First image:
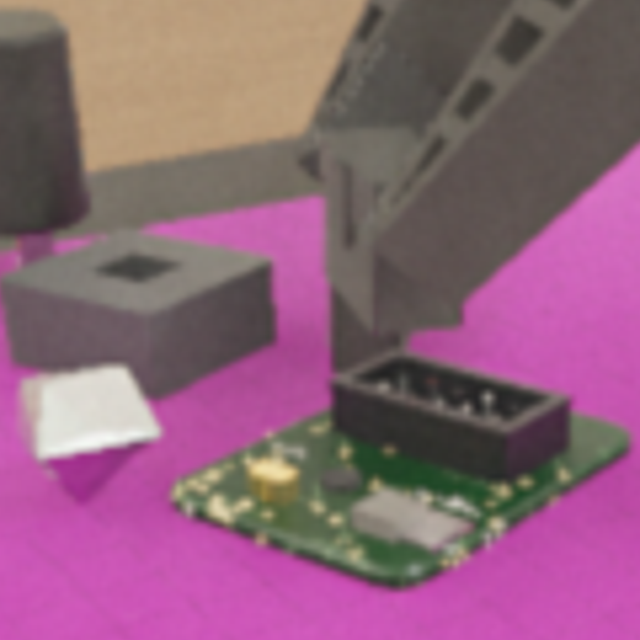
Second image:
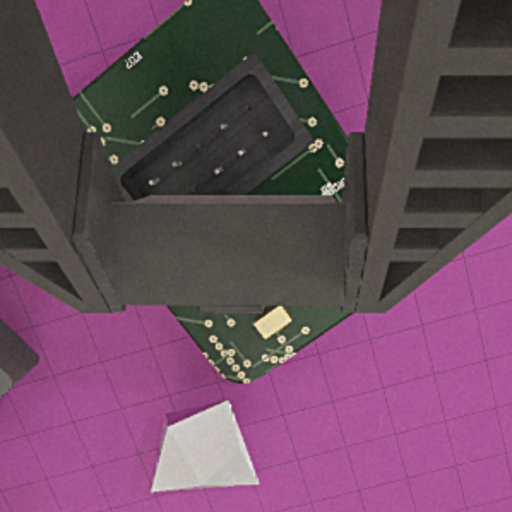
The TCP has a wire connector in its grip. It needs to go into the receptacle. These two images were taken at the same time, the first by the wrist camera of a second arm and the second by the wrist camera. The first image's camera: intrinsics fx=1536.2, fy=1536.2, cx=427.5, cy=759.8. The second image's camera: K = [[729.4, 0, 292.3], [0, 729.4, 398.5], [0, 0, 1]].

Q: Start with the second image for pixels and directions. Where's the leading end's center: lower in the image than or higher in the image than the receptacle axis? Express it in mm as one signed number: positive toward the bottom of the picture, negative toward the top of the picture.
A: 12

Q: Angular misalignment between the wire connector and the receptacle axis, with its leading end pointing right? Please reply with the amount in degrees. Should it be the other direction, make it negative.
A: 1

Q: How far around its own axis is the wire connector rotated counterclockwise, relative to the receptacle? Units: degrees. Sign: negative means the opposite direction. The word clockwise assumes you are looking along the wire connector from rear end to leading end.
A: -36

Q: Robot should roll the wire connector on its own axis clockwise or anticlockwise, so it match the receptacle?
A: anticlockwise

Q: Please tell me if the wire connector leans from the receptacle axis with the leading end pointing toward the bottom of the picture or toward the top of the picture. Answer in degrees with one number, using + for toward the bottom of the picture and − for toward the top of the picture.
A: 1

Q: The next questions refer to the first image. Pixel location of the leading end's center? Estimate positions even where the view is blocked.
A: [390, 299]

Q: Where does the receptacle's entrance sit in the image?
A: [449, 387]

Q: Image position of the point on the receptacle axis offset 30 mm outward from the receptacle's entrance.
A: [450, 210]

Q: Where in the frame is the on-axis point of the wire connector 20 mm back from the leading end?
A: [390, 169]

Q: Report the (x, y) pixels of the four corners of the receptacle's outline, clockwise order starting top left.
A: [347, 378], [399, 354], [554, 396], [503, 424]

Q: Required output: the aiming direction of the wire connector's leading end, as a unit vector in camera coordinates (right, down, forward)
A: [-0.01, 0.83, 0.56]

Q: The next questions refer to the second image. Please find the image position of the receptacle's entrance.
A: [206, 158]

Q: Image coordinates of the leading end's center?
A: [241, 237]

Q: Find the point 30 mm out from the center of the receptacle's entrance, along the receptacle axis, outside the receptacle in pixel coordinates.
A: [182, 166]

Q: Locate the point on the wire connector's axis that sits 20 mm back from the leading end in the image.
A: [229, 253]

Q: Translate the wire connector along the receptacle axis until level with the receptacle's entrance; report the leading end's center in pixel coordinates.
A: [249, 224]

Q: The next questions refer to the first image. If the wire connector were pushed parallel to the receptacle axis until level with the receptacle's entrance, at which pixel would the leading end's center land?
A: [392, 413]

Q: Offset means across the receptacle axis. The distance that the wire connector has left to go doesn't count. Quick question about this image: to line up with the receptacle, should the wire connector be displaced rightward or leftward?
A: It should be displaced rightward.

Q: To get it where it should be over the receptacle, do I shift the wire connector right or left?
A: right

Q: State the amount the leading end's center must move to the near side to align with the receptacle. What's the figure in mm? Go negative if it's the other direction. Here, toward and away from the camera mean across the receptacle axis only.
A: -11
